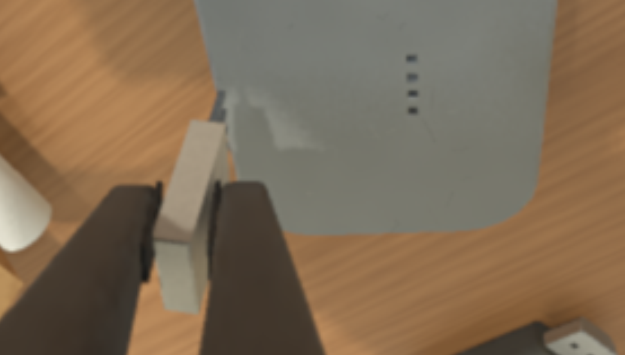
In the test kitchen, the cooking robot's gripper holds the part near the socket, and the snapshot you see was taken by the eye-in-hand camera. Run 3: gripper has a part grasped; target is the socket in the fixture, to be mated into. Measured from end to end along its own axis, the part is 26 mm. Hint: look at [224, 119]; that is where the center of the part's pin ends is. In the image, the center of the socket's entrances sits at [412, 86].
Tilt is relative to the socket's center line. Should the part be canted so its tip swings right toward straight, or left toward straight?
Left

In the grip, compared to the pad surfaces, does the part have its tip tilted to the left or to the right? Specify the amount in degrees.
right, 12°

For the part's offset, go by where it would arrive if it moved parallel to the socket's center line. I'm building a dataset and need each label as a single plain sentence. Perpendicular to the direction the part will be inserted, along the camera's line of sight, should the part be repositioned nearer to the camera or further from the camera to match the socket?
It should be repositioned nearer to the camera.

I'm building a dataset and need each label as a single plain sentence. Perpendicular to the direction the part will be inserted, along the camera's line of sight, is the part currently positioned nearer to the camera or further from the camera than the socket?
It is positioned further from the camera.
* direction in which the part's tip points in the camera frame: [0.16, -0.67, 0.72]
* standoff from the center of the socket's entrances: 6.2 mm
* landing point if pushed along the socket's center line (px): [228, 88]
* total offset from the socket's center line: 26.5 mm
